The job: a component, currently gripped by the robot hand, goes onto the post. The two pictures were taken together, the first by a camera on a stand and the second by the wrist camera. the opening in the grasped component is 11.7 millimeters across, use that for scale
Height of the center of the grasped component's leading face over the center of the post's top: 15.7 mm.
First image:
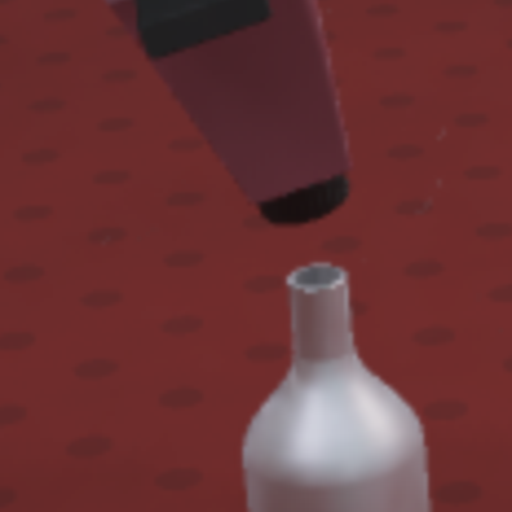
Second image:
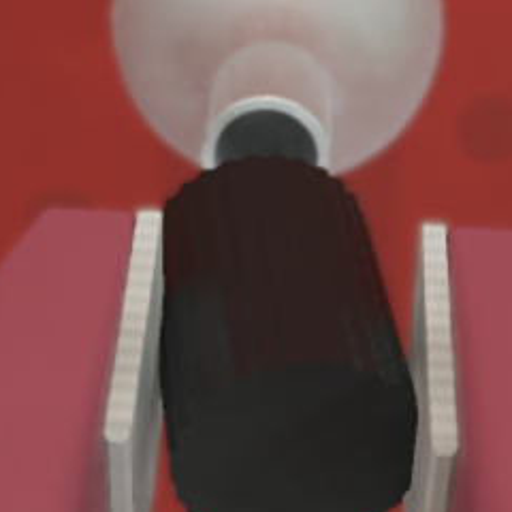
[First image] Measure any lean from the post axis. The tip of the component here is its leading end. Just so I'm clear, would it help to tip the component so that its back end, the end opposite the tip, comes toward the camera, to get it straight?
No
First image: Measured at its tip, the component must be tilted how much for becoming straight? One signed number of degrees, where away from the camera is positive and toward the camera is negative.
-10°
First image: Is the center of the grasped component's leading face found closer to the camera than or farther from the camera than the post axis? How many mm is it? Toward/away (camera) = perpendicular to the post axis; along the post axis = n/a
0.0 mm
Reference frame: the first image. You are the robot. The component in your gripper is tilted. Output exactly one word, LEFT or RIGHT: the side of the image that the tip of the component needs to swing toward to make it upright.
LEFT
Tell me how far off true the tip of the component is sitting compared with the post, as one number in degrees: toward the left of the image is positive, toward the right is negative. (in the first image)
-11°
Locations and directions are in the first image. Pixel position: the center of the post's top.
[316, 276]
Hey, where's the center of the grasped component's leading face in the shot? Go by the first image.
[304, 198]
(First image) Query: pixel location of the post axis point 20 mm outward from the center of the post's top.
[306, 176]
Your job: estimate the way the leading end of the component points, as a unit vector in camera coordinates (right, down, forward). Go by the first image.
[0.17, 0.80, 0.58]
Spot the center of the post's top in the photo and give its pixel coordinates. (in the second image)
[266, 157]
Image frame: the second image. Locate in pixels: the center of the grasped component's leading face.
[258, 246]
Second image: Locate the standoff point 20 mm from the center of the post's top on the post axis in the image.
[256, 262]
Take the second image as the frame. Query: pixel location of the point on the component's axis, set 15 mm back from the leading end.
[284, 379]
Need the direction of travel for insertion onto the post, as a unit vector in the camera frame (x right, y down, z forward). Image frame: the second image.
[-0.03, -0.40, 0.92]
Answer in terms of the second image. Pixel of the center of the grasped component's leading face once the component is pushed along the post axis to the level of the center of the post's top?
[265, 166]
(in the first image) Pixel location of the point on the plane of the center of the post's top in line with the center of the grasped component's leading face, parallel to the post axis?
[312, 277]
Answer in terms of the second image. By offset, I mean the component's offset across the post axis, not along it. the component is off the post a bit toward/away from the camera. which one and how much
away, 0.7 mm
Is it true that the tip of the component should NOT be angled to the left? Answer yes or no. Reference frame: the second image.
yes
